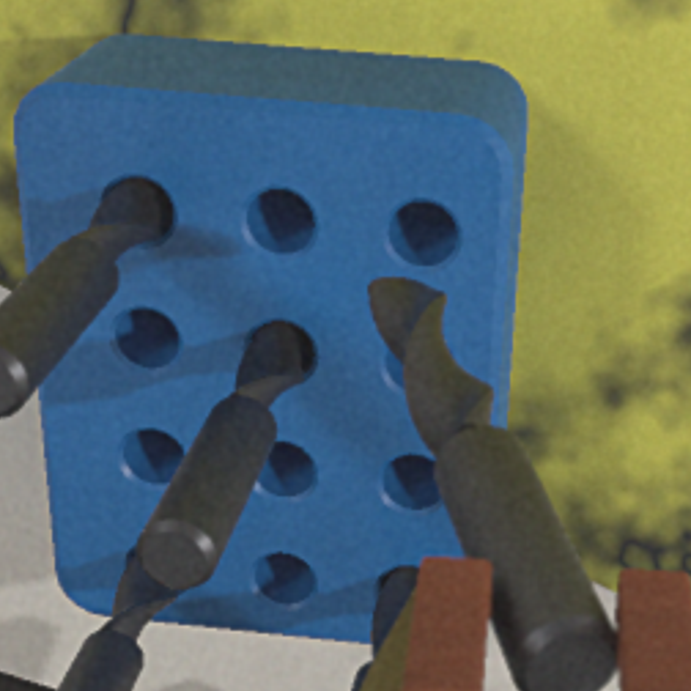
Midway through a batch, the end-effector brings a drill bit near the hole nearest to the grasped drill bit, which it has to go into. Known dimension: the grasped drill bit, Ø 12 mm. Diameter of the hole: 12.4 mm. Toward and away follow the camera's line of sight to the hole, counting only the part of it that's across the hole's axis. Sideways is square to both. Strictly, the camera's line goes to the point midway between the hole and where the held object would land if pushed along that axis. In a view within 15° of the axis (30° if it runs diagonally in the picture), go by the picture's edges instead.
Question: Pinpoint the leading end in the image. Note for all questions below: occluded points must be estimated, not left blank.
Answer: [403, 293]

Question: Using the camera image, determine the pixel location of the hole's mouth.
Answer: [422, 236]

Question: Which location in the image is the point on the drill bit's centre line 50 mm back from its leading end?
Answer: [476, 457]

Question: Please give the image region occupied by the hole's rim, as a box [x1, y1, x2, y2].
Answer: [387, 202, 456, 268]

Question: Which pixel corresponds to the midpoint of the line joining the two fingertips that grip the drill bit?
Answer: [553, 588]

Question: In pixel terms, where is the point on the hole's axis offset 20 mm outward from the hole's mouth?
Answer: [405, 279]

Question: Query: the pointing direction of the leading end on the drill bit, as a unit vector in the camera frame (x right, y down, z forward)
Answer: [-0.23, -0.47, 0.85]

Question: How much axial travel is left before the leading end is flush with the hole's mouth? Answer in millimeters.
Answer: 31.7 mm

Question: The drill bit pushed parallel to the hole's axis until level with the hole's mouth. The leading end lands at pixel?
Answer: [430, 222]

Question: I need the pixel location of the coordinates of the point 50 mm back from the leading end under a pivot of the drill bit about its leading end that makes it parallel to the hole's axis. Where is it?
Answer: [345, 447]

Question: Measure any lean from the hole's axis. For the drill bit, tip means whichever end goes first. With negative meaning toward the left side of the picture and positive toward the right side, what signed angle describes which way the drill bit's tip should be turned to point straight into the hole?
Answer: +19°

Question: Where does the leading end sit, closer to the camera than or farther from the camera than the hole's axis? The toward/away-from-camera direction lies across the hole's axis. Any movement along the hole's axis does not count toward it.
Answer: Closer
